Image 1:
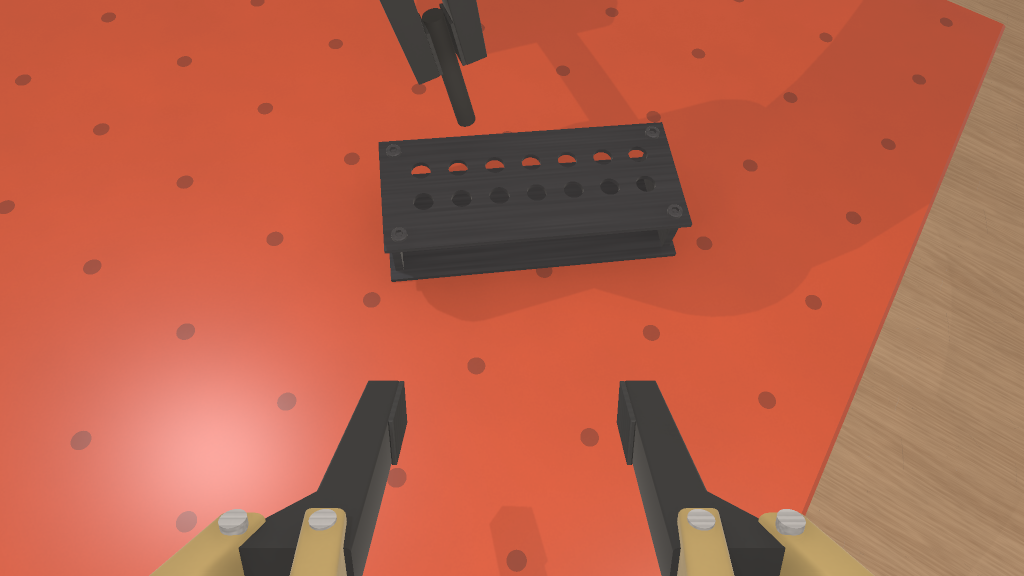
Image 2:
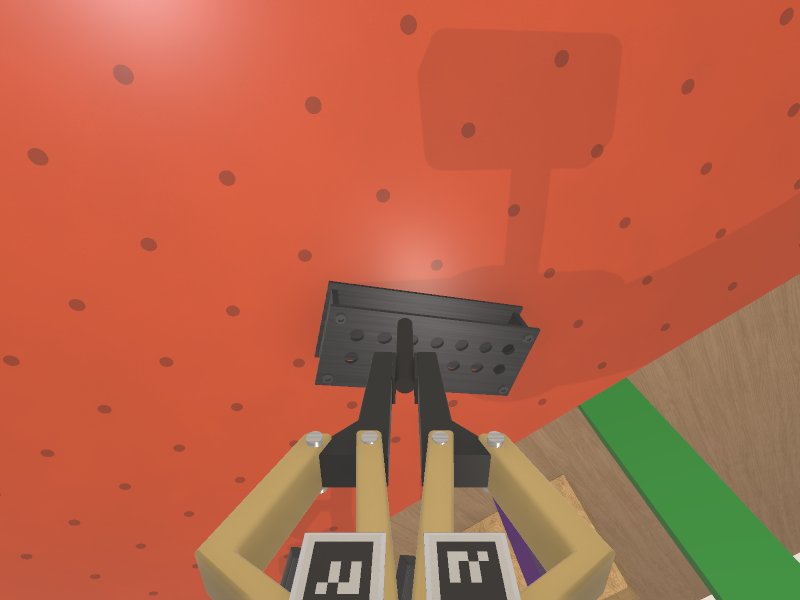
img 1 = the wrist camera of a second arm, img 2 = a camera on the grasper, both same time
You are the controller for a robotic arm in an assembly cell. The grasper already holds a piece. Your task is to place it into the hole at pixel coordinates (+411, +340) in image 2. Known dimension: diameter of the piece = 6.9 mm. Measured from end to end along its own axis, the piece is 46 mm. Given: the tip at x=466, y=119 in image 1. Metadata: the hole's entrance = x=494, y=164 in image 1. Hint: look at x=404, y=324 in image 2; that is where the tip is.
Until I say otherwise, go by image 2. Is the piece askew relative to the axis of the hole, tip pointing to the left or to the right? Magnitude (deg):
Right, 8°
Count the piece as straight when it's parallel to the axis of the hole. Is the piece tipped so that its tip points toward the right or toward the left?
Its tip points toward the right.
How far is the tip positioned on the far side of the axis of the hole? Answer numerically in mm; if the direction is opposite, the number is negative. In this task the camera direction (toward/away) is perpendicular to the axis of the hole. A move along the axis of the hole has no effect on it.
-17
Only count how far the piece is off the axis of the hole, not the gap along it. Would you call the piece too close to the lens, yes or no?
Yes
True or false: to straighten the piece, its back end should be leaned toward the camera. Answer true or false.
false
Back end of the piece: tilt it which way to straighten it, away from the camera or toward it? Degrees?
Away from the camera, 11°
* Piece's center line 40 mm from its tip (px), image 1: x=437, y=30
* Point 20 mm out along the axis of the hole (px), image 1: x=496, y=129
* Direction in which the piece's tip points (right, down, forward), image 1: [0.17, 0.50, 0.85]
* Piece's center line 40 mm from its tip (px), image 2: x=404, y=376
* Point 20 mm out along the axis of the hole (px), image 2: x=420, y=367
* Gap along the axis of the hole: 9 mm
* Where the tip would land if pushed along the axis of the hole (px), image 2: x=401, y=313
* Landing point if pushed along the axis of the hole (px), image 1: x=466, y=135
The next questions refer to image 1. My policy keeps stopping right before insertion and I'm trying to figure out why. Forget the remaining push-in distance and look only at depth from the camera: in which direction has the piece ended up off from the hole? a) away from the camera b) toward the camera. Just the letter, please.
a
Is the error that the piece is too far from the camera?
Yes
